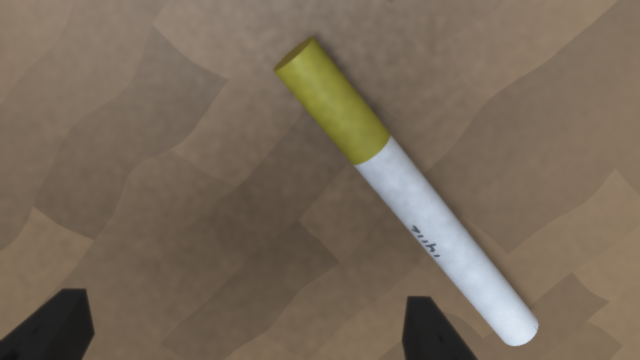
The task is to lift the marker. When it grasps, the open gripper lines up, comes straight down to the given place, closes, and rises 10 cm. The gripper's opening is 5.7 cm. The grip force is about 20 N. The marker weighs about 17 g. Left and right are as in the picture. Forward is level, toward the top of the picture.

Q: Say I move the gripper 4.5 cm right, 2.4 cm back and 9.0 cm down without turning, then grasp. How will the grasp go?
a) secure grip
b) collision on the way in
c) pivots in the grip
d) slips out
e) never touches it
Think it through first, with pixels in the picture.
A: Open fingertips: (326, 196) and (486, 200)
Their height above the table: 0.5 cm
Way in: clear.
The fingers overlap it by 1.1 cm from their tips.
Width at the pads: 2.9 cm
Once gripped, the pads press on it head-on.
Weight: about 17 g
Center of mass: (420, 208), 0.3 cm horizontally from the middle of where it's gripped
The pads can hold that.
Answer: a

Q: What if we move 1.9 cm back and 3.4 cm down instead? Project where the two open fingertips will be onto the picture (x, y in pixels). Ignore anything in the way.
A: (156, 281) and (378, 286)

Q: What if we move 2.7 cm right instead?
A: (242, 310) and (553, 317)

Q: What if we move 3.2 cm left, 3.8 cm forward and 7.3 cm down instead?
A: (45, 24) and (255, 31)
